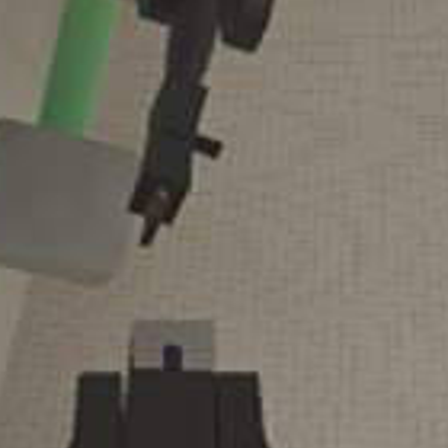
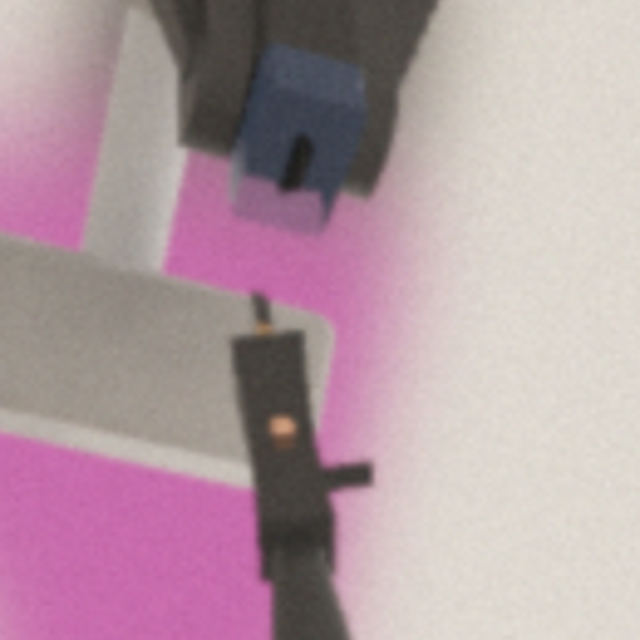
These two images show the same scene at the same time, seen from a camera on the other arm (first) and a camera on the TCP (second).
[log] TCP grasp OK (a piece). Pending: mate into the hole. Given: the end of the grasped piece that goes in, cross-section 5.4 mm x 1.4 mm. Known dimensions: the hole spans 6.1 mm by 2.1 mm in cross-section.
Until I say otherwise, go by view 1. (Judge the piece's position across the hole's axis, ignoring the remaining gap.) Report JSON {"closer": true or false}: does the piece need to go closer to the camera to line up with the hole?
{"closer": false}
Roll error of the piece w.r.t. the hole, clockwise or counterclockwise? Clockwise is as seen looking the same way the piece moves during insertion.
Counterclockwise
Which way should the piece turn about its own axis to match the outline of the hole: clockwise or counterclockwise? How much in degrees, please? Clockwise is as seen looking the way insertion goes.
20° clockwise
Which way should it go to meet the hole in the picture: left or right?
Right
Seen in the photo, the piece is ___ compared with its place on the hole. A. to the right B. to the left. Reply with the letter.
B
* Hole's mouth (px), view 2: (297, 165)
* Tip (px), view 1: (150, 233)
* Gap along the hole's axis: 18.5 mm
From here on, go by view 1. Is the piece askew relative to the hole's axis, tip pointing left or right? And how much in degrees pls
6° left
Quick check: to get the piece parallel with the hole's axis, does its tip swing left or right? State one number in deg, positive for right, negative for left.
6
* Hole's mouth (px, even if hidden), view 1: (173, 362)
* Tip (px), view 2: (261, 314)
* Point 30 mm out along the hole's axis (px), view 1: (181, 189)
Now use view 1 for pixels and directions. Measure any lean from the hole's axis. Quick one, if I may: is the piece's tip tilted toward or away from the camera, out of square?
Away
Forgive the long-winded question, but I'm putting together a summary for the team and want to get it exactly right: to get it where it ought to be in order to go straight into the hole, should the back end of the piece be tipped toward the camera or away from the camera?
Away
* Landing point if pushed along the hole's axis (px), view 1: (142, 346)
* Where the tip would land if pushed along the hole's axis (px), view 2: (253, 179)
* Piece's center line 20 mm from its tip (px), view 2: (290, 504)
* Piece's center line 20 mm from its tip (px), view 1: (174, 122)
